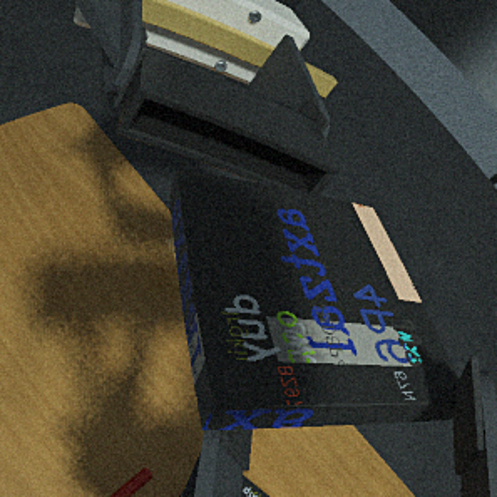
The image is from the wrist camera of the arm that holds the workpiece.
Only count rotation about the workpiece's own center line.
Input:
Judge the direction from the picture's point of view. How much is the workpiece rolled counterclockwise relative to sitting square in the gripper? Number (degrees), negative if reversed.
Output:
-28.8
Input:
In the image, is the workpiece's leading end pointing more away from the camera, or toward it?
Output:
away
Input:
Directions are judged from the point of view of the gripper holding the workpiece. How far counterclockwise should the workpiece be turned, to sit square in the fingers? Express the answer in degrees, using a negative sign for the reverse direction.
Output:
28.8
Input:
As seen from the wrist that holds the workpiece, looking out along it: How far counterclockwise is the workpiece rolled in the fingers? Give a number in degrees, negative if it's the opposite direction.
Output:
-28.8
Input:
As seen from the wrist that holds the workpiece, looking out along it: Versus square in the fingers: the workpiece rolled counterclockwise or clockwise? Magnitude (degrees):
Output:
clockwise, 28.8°
